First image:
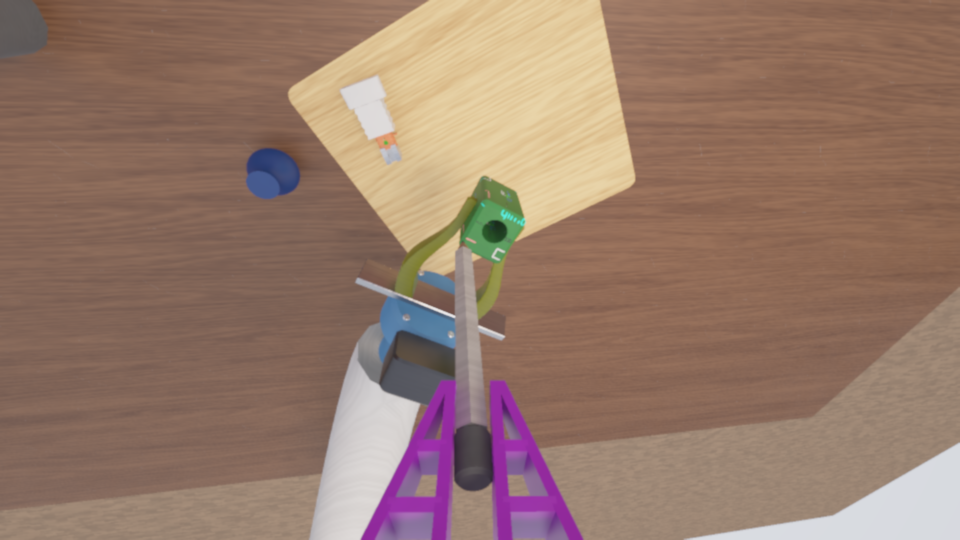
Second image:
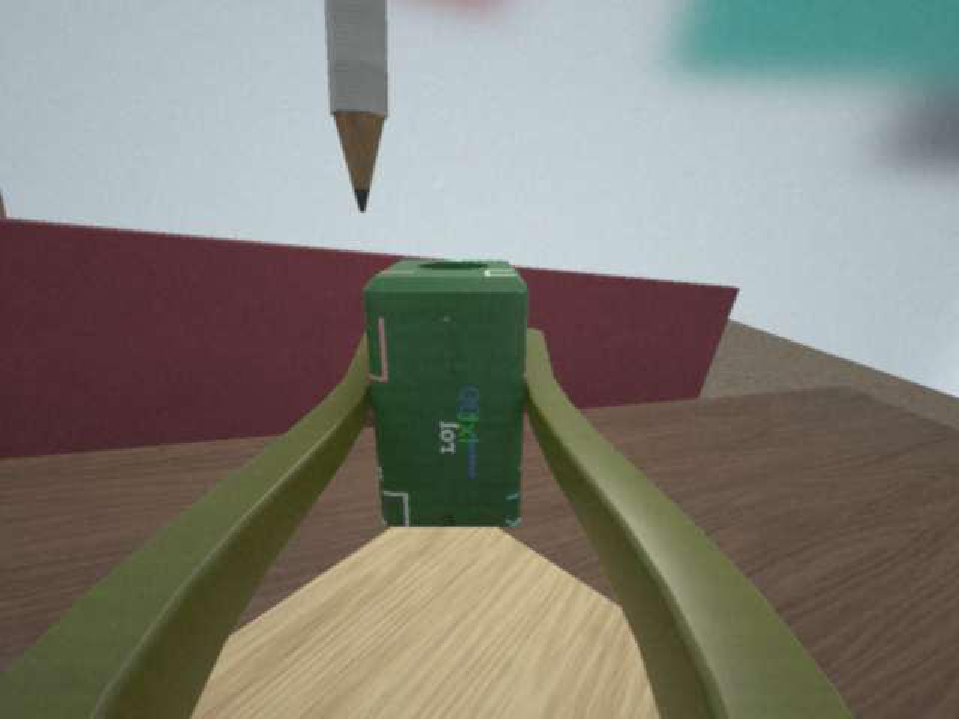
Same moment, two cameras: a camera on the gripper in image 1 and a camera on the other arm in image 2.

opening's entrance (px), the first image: (494, 231)
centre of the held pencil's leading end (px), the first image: (462, 241)
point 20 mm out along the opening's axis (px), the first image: (496, 249)
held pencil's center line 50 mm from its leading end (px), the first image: (465, 298)
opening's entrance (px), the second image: (453, 265)
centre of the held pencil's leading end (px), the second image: (362, 212)
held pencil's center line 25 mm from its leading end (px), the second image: (356, 35)
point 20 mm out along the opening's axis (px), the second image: (451, 151)
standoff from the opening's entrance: 9.7 mm
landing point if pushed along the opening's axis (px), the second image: (366, 271)
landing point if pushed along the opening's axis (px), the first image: (463, 233)

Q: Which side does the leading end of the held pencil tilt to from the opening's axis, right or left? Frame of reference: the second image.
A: left

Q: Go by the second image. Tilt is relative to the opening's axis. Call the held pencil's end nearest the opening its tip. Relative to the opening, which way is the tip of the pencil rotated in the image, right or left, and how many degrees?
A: Left, 3 degrees

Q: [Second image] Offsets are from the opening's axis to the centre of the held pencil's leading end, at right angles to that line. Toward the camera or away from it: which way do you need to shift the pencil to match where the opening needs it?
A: Away

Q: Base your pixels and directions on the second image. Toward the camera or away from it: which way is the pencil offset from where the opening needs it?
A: Toward
